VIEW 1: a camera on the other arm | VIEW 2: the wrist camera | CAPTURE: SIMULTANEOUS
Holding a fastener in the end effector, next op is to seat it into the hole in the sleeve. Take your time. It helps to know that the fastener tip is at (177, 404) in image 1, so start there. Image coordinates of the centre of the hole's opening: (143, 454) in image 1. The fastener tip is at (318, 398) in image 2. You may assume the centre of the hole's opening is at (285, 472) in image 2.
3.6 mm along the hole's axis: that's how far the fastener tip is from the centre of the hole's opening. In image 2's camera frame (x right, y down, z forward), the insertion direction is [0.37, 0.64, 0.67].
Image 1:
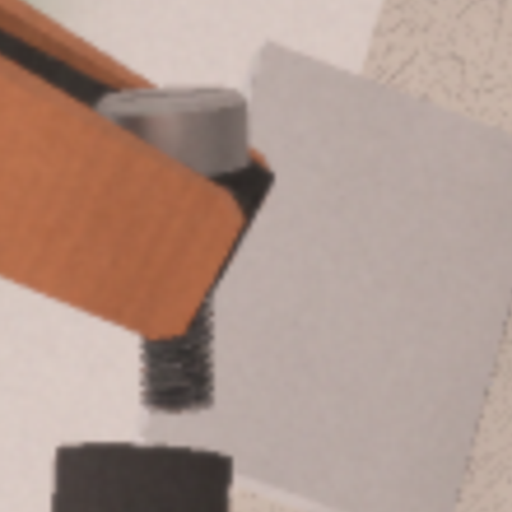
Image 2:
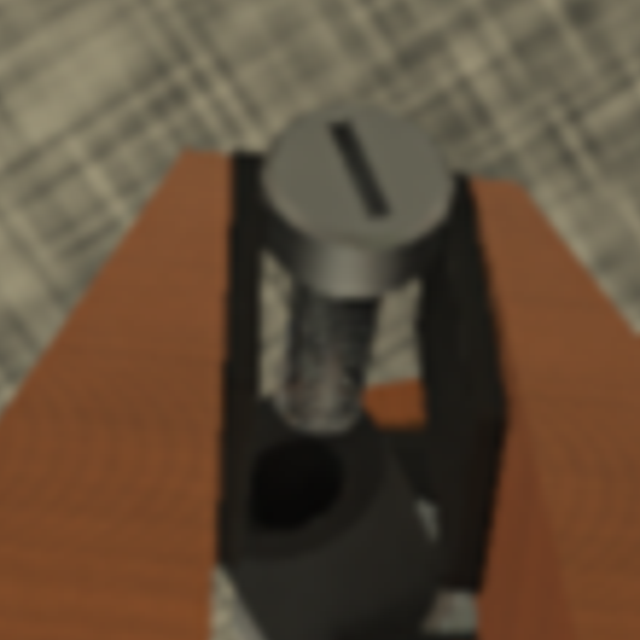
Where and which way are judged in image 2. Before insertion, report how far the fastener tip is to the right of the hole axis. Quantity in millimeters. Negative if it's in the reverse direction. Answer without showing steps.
4.2
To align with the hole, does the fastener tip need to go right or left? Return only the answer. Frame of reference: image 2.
left
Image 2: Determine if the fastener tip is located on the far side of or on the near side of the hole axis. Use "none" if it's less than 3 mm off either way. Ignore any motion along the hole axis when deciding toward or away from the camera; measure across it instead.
none
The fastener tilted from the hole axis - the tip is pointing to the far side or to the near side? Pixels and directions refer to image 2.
far side
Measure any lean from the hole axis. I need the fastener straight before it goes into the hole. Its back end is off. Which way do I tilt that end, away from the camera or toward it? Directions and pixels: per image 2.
Away from the camera.
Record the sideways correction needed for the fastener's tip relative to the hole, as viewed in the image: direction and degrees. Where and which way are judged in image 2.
Right, 20°
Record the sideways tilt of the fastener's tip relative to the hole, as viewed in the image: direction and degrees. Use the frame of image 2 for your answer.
Left, 20°
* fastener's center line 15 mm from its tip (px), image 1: (173, 213)
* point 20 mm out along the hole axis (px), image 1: (159, 207)
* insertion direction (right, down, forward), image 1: [-0.07, 1.00, -0.06]
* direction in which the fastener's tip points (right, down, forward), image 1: [0.07, 0.95, 0.31]
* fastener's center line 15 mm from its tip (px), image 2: (343, 259)
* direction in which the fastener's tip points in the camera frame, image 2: [-0.01, 0.64, 0.77]
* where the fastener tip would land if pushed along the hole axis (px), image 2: (334, 430)
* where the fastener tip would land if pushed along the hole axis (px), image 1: (174, 450)
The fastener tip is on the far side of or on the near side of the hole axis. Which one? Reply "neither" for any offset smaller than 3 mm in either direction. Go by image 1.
near side
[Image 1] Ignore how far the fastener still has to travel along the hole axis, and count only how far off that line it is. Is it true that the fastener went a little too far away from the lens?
No
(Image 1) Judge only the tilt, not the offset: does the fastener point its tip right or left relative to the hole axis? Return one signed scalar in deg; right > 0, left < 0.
5
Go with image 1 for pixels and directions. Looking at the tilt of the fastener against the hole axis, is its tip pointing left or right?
right
